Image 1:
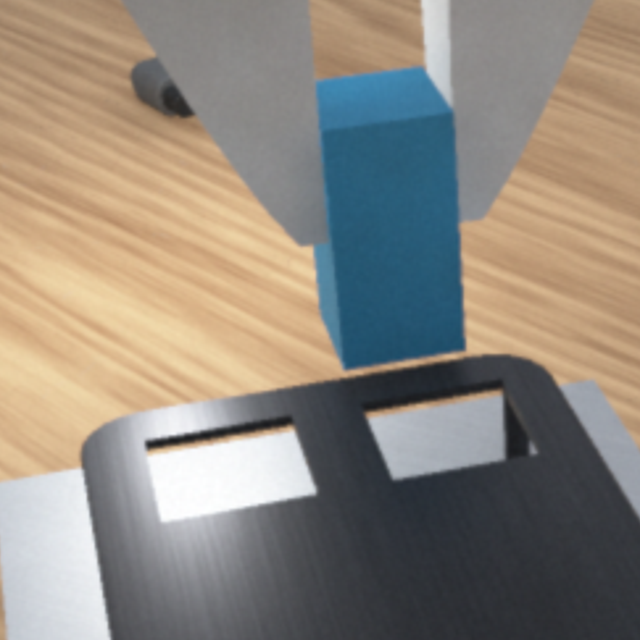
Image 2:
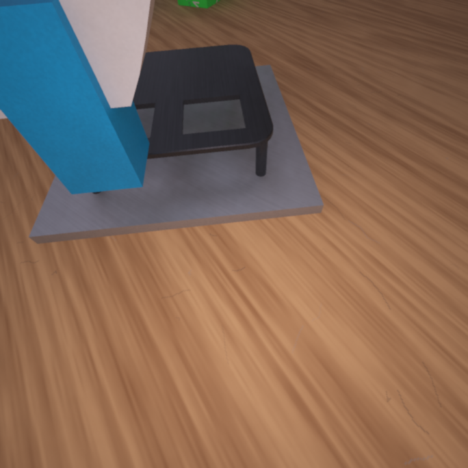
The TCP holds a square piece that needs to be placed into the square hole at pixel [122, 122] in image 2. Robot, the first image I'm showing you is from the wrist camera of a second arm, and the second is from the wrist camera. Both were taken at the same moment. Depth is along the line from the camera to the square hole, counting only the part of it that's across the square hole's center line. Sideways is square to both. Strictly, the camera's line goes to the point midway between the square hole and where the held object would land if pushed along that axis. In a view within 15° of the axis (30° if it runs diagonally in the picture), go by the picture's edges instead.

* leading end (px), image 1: (391, 332)
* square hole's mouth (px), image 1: (449, 427)
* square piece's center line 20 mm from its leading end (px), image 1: (384, 236)
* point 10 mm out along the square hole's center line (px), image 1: (446, 378)
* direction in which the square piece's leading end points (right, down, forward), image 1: [0.04, 0.82, 0.57]
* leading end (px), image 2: (113, 166)
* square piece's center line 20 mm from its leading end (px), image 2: (82, 113)
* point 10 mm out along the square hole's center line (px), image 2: (112, 99)
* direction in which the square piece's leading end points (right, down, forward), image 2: [0.04, 0.57, 0.82]
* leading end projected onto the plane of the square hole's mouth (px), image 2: (116, 172)
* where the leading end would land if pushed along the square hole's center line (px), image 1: (392, 344)
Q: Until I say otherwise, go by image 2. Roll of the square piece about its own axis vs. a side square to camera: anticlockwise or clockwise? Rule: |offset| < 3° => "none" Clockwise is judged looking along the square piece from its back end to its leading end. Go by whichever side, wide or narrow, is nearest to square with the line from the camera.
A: clockwise
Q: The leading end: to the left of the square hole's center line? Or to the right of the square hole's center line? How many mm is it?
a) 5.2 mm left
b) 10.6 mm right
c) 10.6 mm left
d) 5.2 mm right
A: c
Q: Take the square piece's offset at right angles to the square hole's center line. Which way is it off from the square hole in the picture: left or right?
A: Left
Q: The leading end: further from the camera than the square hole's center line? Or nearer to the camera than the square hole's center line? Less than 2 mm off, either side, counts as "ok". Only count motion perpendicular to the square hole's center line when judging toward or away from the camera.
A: nearer
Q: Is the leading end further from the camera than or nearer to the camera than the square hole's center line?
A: nearer
